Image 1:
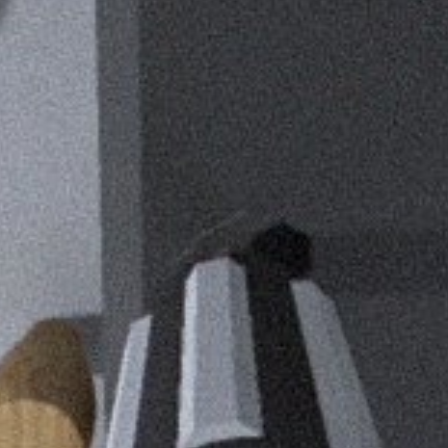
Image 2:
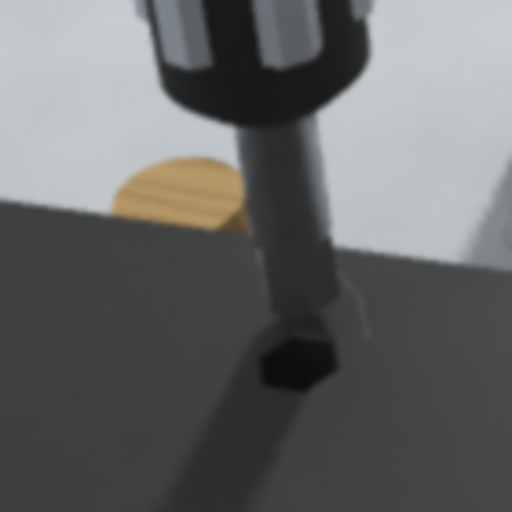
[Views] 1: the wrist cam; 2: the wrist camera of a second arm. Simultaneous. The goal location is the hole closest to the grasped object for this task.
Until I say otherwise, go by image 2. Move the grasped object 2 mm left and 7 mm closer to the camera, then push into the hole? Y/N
No. Turn the grasped object 6° clockwise, as seen from its tail end. Then make that move, and guide it straight in.
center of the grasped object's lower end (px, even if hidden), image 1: [231, 275]
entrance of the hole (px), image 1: [281, 255]
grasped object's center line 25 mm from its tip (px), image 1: [234, 327]
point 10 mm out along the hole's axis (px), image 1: [288, 272]
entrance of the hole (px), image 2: [298, 361]
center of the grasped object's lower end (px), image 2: [302, 297]
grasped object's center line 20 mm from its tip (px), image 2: [280, 158]
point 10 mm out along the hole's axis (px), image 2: [286, 295]
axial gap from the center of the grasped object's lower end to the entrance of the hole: 3 mm
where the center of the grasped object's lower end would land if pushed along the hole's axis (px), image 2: [305, 315]
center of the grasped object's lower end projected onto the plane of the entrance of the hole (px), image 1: [229, 270]

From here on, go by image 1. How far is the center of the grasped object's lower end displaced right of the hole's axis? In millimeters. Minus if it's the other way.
-8
